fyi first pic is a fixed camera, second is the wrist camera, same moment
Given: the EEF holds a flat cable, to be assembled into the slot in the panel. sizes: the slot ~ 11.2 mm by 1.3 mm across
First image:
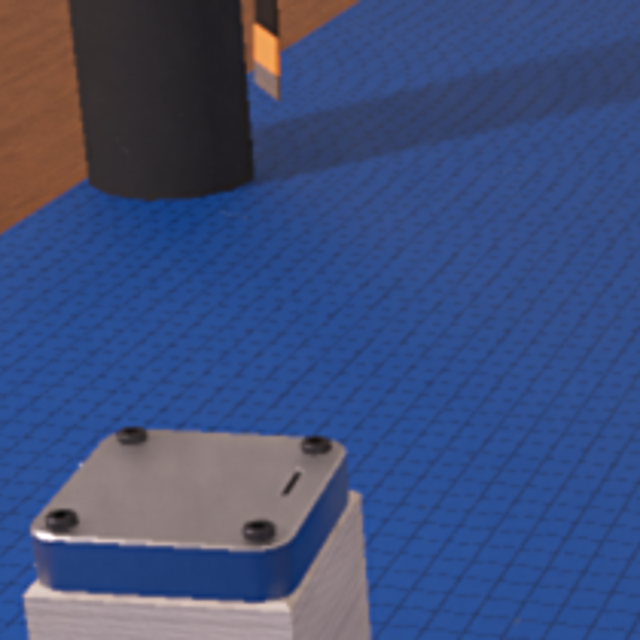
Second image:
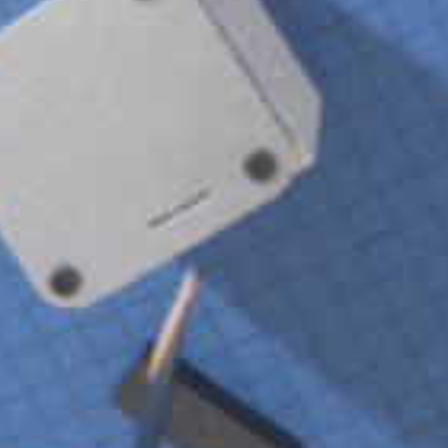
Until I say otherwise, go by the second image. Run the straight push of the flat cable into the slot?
No. Swing the flat cable's back end 3.0° toward the top of the picture, pivoting on its tip. Turn it 35.1° clockwise, as seen from its back end. Shift the flat cable 7.3 mm to the left and 6.4 mm toward the bottom of the picture. Then slide it straight in.
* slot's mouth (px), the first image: (291, 481)
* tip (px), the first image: (267, 91)
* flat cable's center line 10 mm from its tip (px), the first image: (266, 30)
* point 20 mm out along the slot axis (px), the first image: (282, 374)
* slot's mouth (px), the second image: (179, 210)
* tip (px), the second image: (177, 305)
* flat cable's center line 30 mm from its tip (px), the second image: (150, 423)
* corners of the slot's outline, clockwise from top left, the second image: (147, 224), (206, 189), (211, 195), (152, 231)
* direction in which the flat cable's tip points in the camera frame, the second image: [0.13, -0.11, 0.98]
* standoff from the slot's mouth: 66.0 mm
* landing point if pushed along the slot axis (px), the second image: (225, 172)
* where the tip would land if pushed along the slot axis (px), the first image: (298, 460)
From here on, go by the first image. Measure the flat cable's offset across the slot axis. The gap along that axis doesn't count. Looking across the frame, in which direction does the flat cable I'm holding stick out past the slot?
To the right.
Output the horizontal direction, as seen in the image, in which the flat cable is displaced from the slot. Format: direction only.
right
